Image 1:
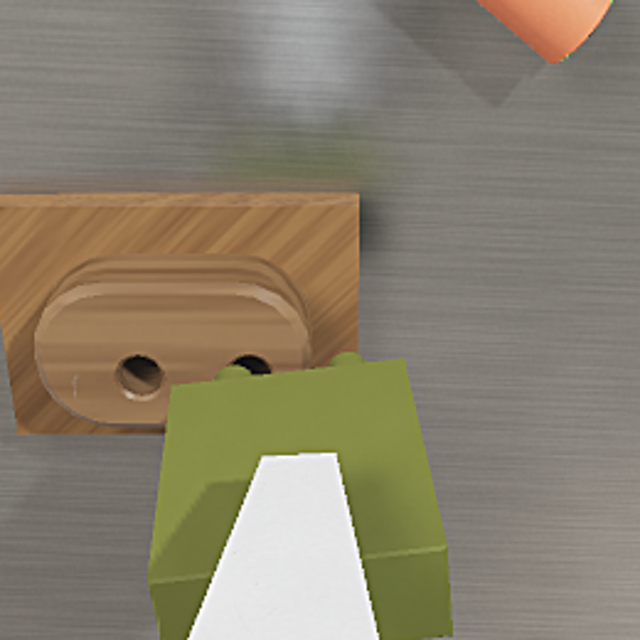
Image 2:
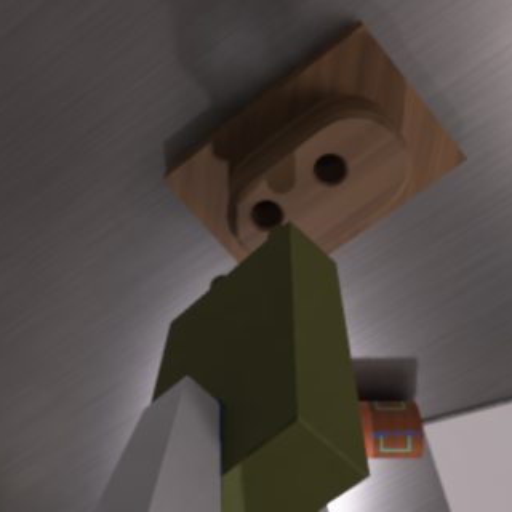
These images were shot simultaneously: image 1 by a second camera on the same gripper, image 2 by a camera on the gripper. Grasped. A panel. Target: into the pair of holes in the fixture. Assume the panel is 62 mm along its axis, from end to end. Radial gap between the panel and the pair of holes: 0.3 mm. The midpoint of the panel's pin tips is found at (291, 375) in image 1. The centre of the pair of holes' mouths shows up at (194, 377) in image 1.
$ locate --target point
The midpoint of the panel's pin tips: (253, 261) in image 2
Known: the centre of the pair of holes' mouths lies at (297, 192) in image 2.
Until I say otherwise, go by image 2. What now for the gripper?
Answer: Turn the panel 6° clockwise, as seen from its tail end. Move the panel 10.8 mm right and 12.5 mm towards the camera. Then guide it straight in.

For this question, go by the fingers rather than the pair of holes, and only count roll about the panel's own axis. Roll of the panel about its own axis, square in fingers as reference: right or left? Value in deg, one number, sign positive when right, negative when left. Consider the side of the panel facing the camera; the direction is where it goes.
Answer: -2
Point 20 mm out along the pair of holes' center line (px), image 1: (184, 436)
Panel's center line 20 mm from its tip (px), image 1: (294, 437)
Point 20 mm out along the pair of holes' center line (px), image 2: (304, 235)
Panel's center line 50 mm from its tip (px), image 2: (241, 445)
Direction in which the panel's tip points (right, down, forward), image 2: [0.06, -0.32, 0.95]
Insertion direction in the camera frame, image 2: [0.03, -0.30, 0.95]
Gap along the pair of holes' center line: 7.4 mm
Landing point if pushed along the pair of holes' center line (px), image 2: (253, 244)
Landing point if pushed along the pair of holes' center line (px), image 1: (291, 355)
